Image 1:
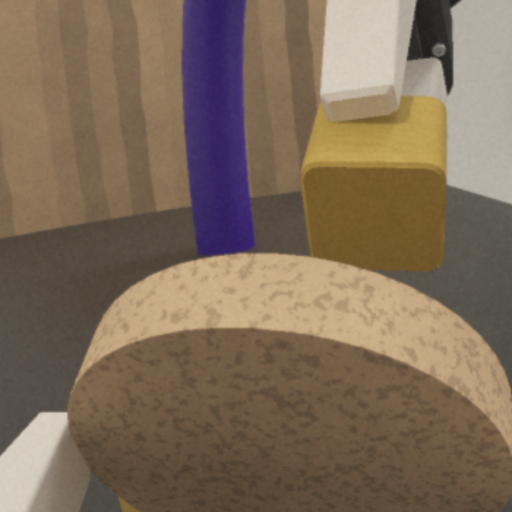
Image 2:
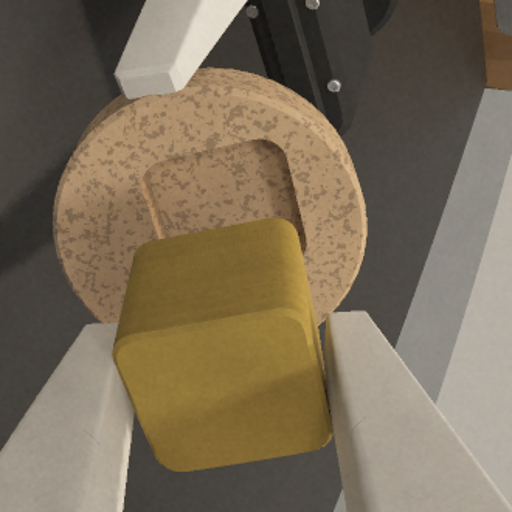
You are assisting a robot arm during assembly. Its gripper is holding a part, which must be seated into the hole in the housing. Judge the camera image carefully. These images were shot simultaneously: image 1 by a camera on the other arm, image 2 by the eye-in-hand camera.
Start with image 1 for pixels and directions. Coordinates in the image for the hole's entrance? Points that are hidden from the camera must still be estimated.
[326, 387]
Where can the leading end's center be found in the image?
[374, 221]
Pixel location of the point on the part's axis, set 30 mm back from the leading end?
[383, 147]
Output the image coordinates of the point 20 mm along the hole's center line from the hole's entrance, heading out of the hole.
[338, 308]
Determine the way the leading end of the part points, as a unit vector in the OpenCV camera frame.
[-0.07, 0.75, -0.65]
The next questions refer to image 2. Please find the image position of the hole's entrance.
[225, 215]
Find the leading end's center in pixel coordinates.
[228, 296]
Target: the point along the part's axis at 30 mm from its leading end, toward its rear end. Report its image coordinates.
[226, 401]
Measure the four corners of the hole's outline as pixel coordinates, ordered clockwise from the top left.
[134, 167], [281, 133], [311, 260], [177, 289]
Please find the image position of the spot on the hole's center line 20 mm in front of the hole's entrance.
[224, 257]
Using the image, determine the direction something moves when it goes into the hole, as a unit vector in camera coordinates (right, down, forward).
[-0.10, -0.49, 0.87]
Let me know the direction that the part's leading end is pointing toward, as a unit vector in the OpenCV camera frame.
[-0.09, -0.49, 0.87]
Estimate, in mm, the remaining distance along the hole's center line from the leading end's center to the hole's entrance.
44 mm
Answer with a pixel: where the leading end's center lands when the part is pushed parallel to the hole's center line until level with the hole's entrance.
[230, 194]
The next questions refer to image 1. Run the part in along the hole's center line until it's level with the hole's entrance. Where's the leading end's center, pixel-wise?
[355, 381]
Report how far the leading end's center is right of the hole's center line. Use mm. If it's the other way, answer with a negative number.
+5
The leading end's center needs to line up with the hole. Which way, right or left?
left
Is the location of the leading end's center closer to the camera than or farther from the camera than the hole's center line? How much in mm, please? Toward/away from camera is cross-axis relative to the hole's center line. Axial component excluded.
closer, 3 mm
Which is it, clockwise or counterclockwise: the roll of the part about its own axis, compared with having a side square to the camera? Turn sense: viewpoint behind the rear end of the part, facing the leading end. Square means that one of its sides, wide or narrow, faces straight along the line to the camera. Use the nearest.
clockwise
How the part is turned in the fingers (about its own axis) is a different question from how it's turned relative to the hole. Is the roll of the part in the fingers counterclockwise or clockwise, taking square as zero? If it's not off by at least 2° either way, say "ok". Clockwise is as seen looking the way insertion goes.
counterclockwise
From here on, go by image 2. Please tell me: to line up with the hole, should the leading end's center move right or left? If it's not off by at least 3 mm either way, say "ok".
ok
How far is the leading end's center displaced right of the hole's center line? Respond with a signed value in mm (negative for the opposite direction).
+1
